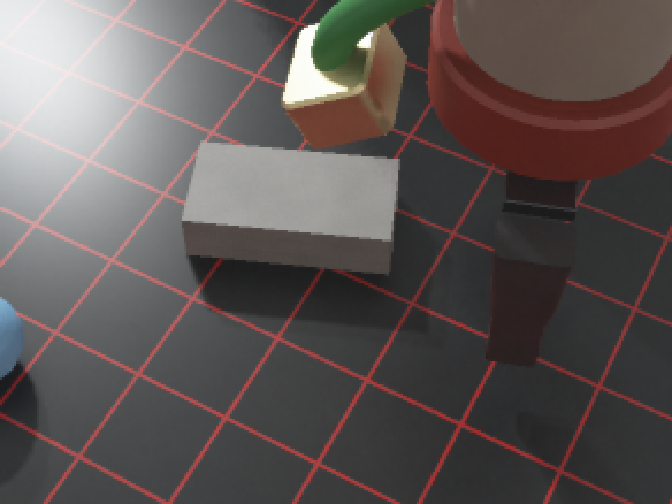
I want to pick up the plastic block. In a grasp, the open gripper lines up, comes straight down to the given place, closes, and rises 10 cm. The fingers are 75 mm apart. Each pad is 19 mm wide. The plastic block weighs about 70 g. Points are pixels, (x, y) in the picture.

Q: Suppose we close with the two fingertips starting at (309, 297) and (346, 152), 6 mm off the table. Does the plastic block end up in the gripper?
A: Yes
